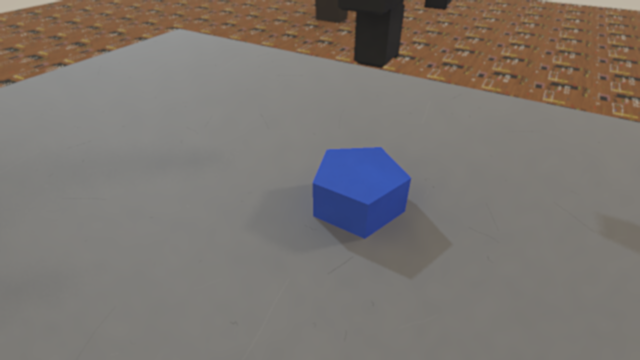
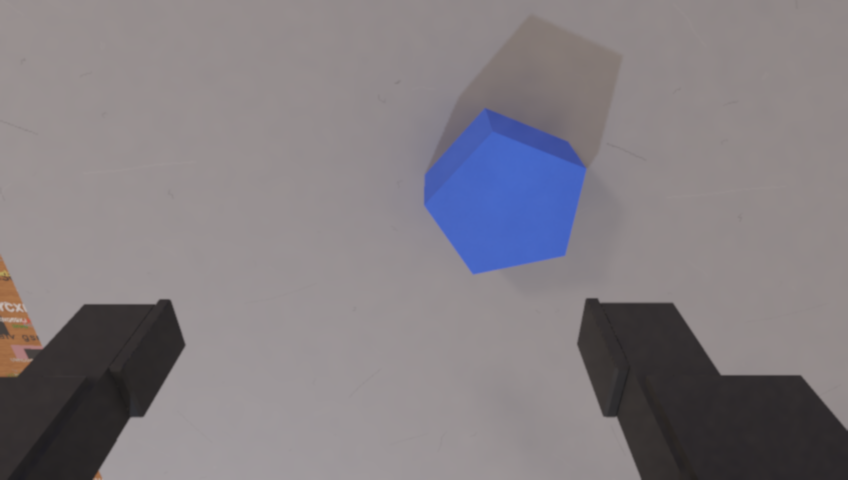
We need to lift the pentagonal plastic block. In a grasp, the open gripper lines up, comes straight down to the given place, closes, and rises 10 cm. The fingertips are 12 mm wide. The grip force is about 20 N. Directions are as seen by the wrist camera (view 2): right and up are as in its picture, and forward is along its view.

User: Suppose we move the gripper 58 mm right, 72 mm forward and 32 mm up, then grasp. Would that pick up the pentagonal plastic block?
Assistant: No
